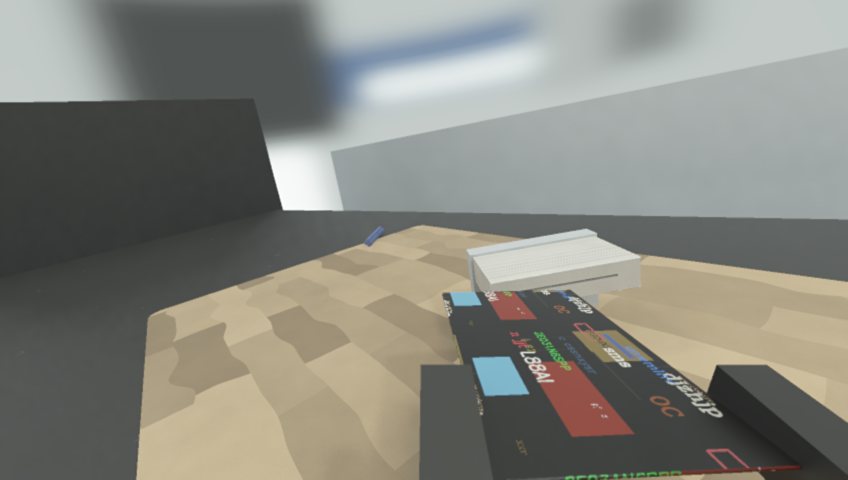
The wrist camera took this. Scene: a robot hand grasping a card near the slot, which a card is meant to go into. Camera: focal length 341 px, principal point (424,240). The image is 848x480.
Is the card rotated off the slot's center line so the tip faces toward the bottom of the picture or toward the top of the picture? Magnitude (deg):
down, 2 degrees
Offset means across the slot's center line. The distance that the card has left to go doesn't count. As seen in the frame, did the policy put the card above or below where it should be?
Above
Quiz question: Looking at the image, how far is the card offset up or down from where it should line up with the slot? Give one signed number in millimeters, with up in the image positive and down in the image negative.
+5.6 mm
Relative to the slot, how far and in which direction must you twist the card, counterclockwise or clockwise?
Twist it 9° counterclockwise.
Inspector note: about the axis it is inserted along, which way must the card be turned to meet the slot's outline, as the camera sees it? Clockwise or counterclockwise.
counterclockwise
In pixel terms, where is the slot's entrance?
(563,284)
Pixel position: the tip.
(506,291)
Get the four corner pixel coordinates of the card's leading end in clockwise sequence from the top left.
(445,292), (567,289), (566,291), (445,294)
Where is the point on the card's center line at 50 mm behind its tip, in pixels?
(558,358)
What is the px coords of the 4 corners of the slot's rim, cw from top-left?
(509,292), (615,274), (615,276), (510,295)
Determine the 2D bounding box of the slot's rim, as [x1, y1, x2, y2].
[509, 274, 615, 295]
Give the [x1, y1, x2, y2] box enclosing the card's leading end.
[445, 289, 567, 294]
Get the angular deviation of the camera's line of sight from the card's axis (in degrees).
26 degrees
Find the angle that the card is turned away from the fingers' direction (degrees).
8 degrees
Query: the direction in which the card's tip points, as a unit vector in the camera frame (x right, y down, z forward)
[-0.05, -0.21, 0.98]
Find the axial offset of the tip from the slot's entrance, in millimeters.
19.5 mm
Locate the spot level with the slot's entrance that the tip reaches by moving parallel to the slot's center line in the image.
(494,275)
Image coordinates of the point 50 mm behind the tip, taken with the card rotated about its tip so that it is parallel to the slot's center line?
(561,365)
